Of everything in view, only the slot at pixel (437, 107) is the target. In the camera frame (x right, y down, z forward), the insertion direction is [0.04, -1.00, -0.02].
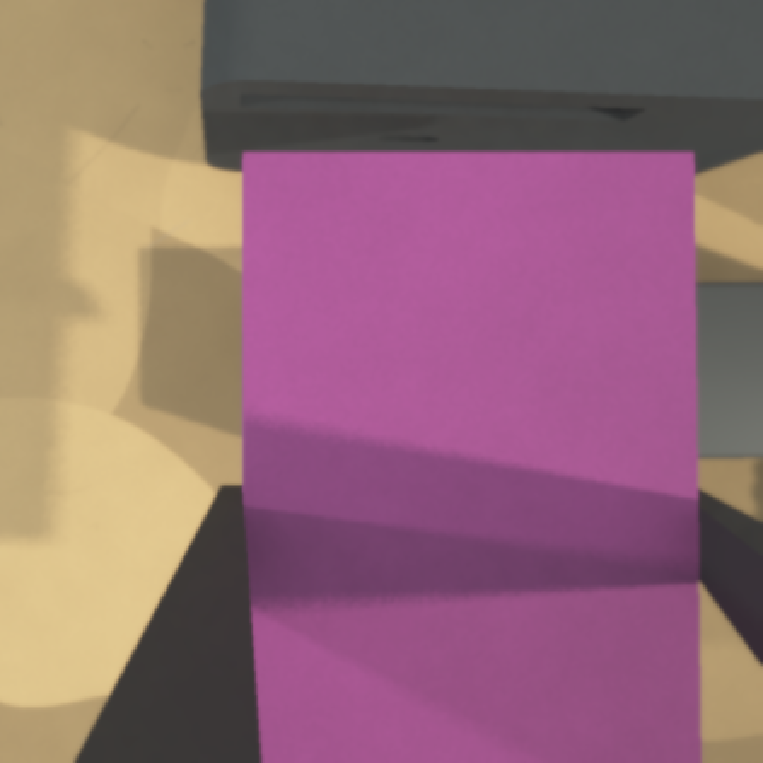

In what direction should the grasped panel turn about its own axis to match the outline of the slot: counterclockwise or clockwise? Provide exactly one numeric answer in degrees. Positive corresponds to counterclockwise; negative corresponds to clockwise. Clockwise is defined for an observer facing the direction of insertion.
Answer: 0.2
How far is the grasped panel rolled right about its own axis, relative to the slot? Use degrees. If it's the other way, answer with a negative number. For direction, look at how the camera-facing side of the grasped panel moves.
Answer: 0.2
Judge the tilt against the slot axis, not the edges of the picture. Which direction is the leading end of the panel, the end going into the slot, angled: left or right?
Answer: left
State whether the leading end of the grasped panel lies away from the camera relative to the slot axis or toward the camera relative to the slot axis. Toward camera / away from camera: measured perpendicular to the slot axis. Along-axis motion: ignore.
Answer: toward
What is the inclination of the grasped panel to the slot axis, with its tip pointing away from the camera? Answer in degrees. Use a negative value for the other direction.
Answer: 1.4
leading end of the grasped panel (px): (461, 157)
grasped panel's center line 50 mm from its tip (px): (464, 592)
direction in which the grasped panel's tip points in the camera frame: [0.00, -1.00, 0.02]
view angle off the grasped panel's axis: 75.3 degrees
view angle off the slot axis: 73.3 degrees
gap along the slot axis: 8.8 mm
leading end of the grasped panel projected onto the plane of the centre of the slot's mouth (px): (465, 80)
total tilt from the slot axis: 3.1 degrees
